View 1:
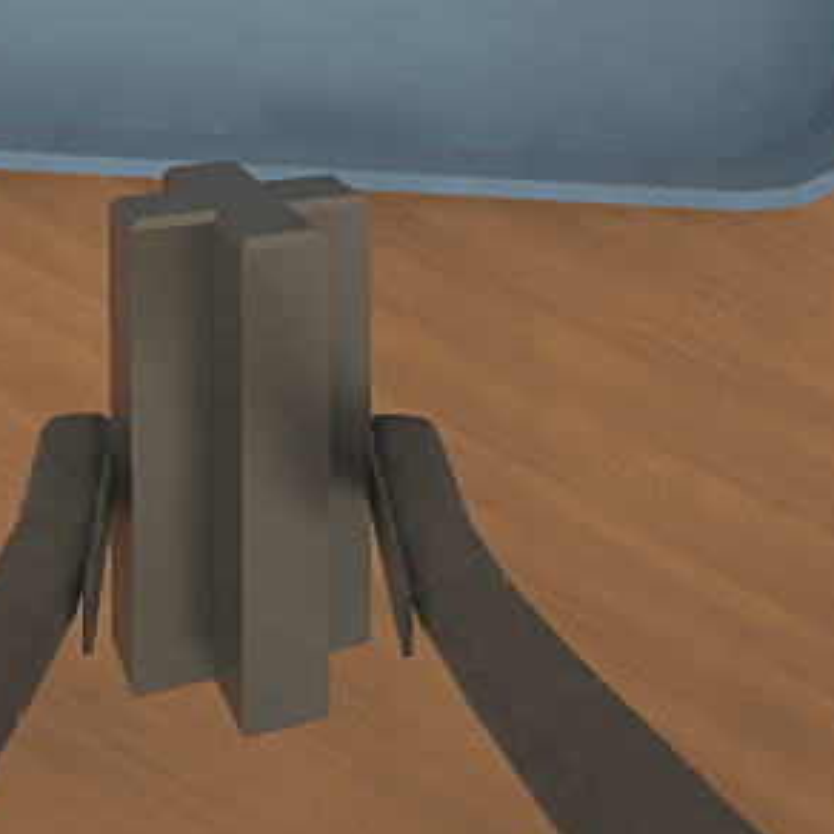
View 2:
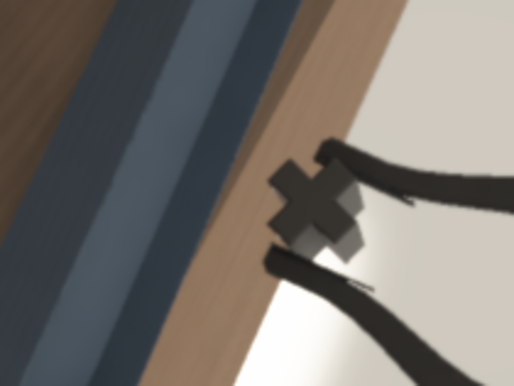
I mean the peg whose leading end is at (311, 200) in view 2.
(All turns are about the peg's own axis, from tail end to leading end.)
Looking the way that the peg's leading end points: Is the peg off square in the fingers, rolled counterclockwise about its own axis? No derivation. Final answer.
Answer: Yes
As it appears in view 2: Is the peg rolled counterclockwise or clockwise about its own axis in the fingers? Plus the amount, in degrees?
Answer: 19° clockwise
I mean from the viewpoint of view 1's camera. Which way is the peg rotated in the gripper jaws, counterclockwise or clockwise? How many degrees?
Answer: 19° counterclockwise
